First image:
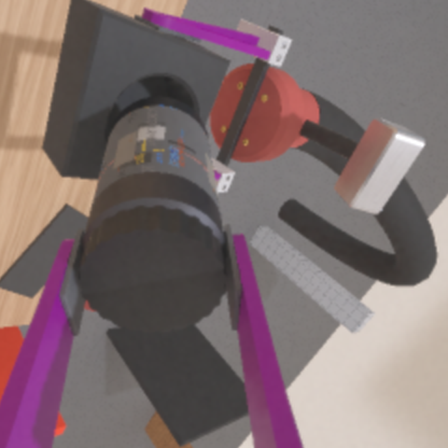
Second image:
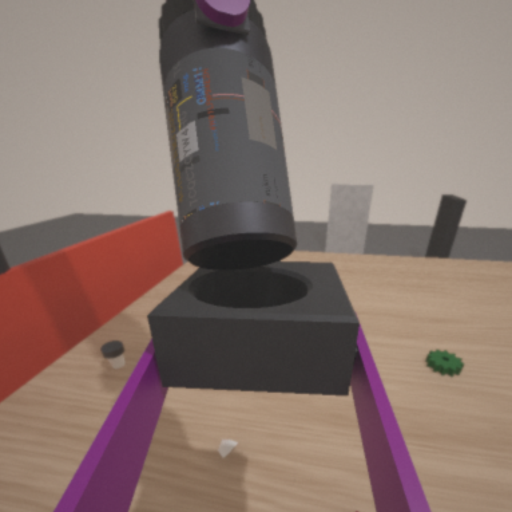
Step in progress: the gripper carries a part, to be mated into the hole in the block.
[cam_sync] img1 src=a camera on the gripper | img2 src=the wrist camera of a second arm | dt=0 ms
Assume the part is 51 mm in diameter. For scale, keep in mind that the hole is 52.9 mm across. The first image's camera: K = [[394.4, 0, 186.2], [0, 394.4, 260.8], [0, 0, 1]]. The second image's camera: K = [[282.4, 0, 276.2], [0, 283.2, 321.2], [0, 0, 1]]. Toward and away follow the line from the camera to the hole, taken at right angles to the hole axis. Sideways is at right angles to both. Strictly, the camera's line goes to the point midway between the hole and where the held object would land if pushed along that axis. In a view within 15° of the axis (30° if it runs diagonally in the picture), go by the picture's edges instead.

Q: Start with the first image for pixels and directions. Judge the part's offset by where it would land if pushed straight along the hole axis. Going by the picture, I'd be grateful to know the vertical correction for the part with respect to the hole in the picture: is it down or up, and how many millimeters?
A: Up, 5 mm
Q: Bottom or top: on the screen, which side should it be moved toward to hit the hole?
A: top
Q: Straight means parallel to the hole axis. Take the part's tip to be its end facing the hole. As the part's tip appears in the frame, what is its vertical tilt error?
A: Tip tilted up
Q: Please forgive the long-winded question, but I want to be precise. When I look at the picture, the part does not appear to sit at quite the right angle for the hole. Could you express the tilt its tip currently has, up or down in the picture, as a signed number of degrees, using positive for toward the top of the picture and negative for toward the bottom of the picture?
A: +20.0°
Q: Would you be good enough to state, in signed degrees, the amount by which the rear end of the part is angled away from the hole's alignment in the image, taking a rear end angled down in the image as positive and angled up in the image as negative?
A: +20.0°
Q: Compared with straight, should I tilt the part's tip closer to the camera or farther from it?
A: Closer to the camera.
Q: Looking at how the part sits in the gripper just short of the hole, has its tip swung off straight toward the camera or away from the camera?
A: Its tip has swung 21.9° away from the camera.
